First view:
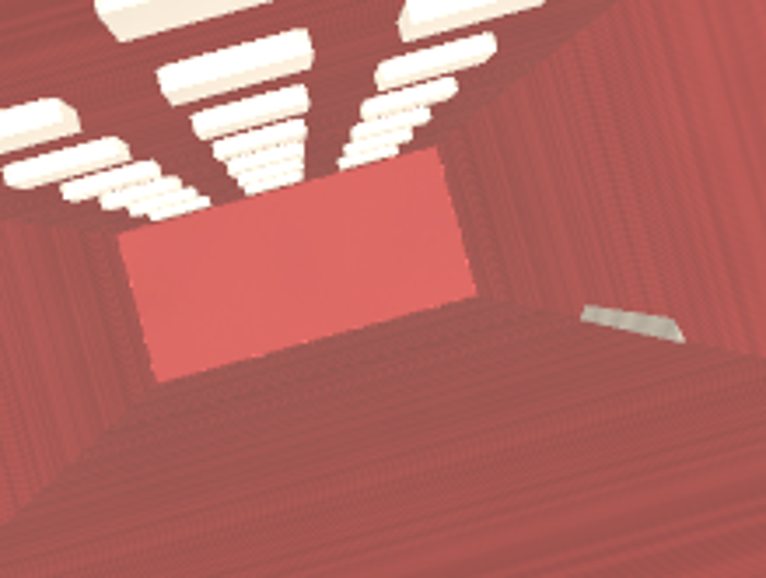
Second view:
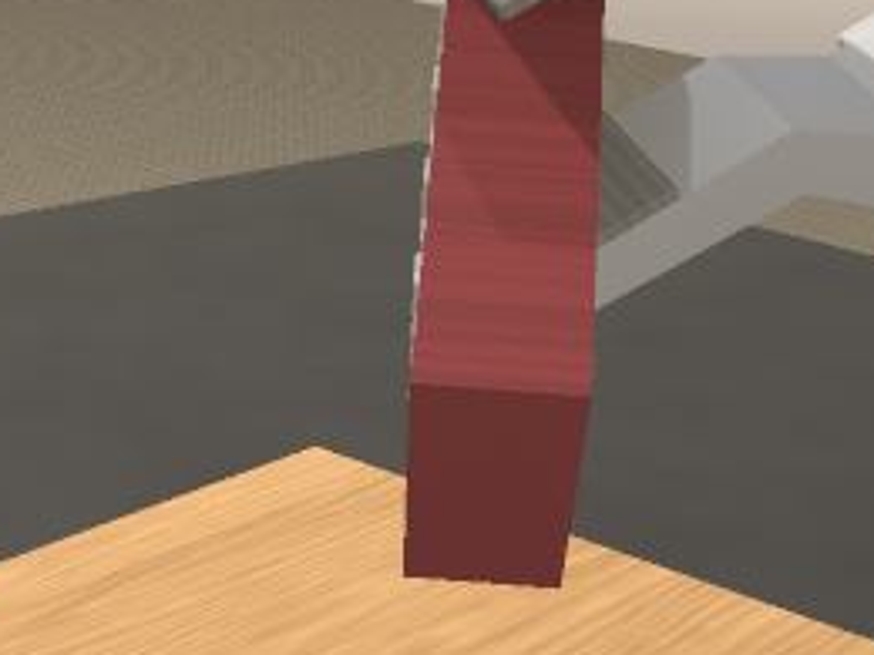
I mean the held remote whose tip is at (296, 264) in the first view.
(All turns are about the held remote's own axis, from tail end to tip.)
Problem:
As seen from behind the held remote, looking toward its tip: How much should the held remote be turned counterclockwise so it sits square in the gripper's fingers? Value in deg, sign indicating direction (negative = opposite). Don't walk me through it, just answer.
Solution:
-15

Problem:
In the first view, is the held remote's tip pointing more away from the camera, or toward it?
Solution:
away
